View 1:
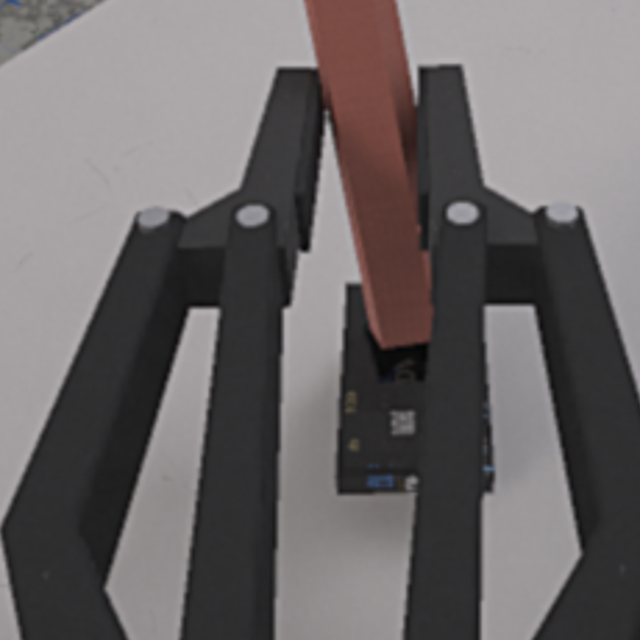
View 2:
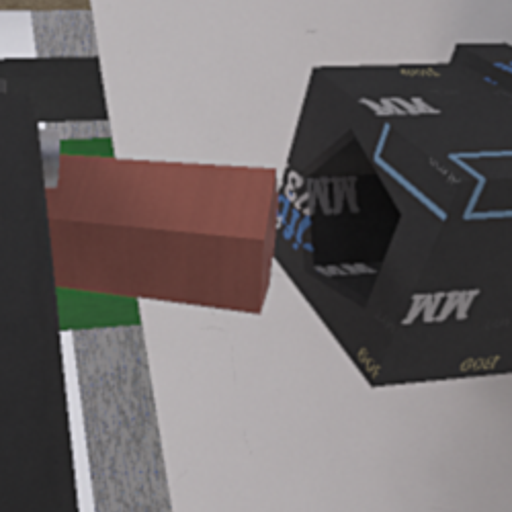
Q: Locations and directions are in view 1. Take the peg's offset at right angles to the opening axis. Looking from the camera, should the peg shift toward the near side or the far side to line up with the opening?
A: Far side
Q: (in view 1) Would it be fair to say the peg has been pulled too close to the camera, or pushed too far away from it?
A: pulled
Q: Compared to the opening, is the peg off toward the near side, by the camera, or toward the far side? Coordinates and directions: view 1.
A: Toward the near side, 4.0 mm.
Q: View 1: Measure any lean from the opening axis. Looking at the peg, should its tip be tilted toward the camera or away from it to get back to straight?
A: away
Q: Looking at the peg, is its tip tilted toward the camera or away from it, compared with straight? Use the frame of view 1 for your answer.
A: toward
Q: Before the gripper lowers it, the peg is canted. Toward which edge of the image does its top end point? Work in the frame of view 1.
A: Left
